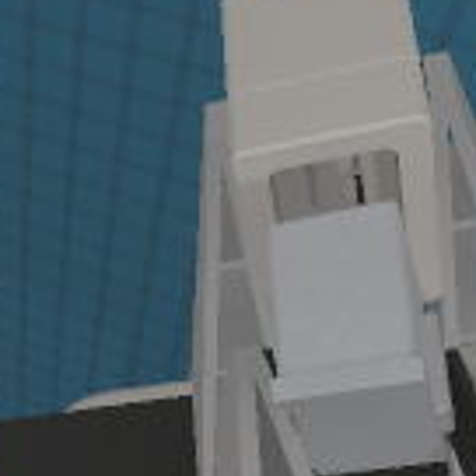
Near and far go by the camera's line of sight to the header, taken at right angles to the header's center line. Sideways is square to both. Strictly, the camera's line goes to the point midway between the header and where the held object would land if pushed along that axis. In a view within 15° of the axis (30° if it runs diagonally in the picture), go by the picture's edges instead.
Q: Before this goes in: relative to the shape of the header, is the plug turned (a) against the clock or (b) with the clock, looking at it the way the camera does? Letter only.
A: a

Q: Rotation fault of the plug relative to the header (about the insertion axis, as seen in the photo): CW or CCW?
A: CCW

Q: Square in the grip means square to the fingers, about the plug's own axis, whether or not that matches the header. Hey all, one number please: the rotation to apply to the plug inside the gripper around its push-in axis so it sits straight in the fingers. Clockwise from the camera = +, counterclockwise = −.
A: 28°

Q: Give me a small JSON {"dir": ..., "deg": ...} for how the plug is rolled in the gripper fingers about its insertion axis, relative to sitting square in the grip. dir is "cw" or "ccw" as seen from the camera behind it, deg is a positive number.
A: {"dir": "ccw", "deg": 28}

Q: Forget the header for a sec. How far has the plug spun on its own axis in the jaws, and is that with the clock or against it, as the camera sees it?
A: 28 degrees against the clock

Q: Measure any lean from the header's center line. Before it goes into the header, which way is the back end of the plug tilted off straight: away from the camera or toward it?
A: The back end is tilted 14° away from the camera.

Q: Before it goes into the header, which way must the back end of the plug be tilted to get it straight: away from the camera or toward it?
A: The back end must be tilted 14° toward the camera.

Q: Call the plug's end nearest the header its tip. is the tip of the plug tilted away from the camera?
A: no

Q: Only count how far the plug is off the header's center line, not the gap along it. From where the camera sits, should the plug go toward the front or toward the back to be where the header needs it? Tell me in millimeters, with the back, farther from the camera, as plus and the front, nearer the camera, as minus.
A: +4.8 mm

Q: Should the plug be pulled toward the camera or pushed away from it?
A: pushed

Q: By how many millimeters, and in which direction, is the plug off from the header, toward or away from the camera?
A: 4.8 mm toward the camera
